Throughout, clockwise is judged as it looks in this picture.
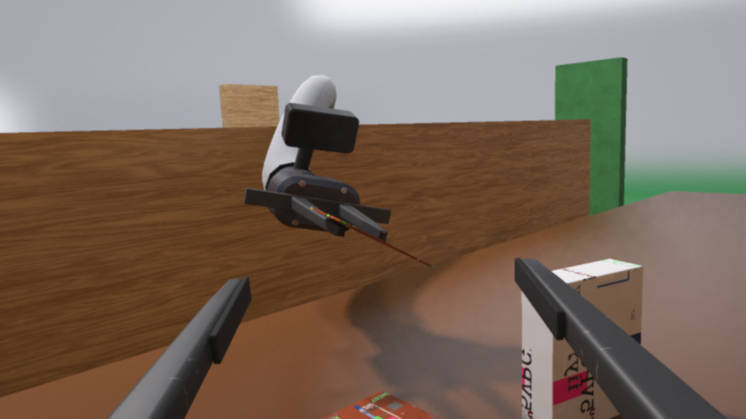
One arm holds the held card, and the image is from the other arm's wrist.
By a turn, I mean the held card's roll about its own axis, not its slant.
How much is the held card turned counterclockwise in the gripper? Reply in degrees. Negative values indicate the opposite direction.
-18
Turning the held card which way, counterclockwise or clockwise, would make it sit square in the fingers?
counterclockwise
